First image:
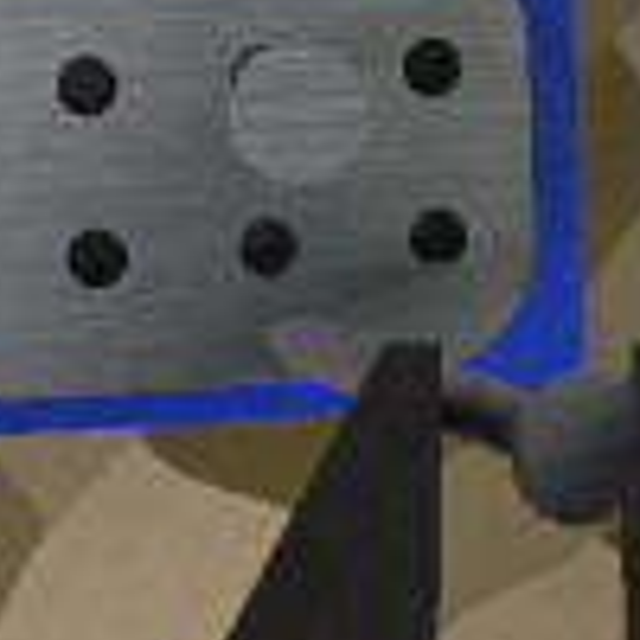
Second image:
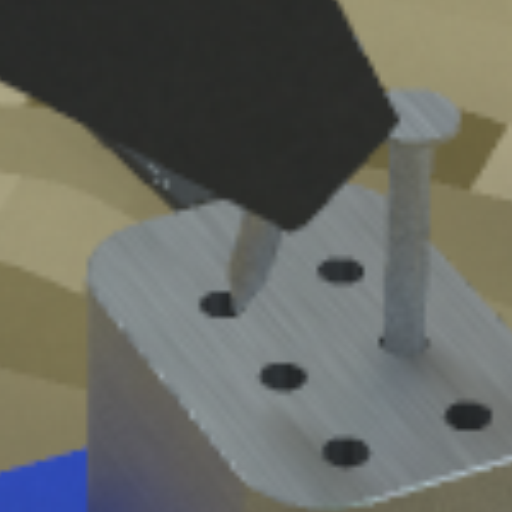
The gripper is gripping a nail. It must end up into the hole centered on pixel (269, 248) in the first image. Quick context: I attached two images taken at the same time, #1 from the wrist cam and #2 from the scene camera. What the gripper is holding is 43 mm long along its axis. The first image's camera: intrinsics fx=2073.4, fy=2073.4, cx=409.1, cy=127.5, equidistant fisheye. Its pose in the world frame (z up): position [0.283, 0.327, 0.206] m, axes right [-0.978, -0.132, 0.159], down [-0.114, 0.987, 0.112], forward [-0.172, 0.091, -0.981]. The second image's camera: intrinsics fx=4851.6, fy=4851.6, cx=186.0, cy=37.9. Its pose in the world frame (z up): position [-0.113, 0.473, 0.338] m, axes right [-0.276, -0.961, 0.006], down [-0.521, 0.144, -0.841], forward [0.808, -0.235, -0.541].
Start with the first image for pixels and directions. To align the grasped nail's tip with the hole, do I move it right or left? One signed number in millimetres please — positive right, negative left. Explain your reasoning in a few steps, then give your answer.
Tip at (267, 330), hole at (269, 248)
Gap along the axis ≈ 9.1 mm
Pushed straight in, it lands at (257, 307)
Its miss has a component of 12.5 px left
Scale that way ≈ 12.37 px/mm
Offset = 12.5 / 12.37 = 1.0 mm
Answer: 1.0

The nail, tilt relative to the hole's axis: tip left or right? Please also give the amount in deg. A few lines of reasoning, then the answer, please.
Tip at (267, 330)
30 mm back along its center line: (475, 408)
If it were straight, that would be at (312, 430)
The difference has a component of 168.4 px right
At about 15.67 px/mm, that's 168.4 / 15.67 = 10.7 mm
Its tail end leans asin(10.7 / 30) = 21° that way, so its tip points left
Answer: Left, 21°

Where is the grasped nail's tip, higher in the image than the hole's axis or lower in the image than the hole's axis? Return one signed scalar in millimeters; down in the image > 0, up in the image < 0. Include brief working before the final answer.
Tip at (267, 330), hole at (269, 248)
Gap along the axis ≈ 9.1 mm
Pushed straight in, it lands at (257, 307)
Its miss has a component of 58.4 px down in the image
Scale that way ≈ 12.2 px/mm
Offset = 58.4 / 12.2 = 4.8 mm
Answer: 4.8
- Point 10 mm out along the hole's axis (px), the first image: (281, 270)
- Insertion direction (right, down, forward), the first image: [-0.16, -0.11, 0.98]
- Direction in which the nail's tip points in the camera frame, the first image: [-0.50, -0.08, 0.86]
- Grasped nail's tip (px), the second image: (236, 309)
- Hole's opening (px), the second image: (282, 376)
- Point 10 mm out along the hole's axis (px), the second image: (284, 296)
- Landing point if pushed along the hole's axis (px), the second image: (235, 382)
